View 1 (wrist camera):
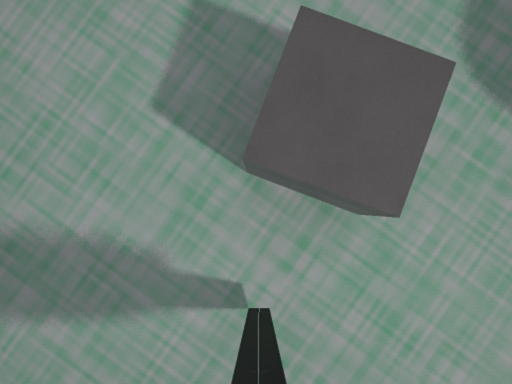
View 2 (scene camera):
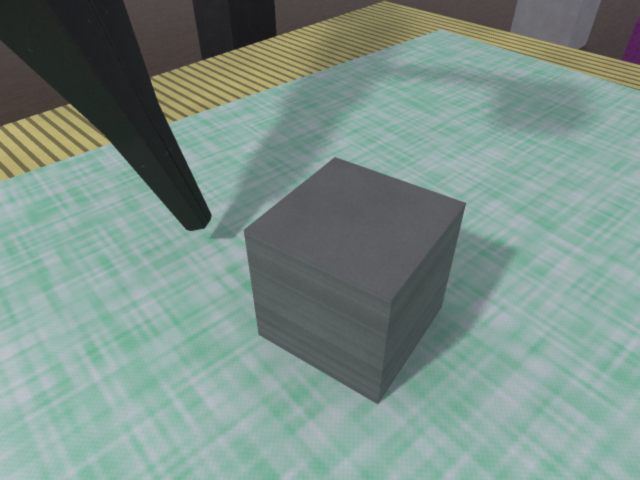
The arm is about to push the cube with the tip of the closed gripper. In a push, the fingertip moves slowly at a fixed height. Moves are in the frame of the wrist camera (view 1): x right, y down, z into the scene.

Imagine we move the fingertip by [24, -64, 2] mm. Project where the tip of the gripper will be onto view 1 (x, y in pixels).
[318, 156]

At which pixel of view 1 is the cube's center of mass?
[333, 127]

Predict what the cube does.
It slides along with almost no turn.
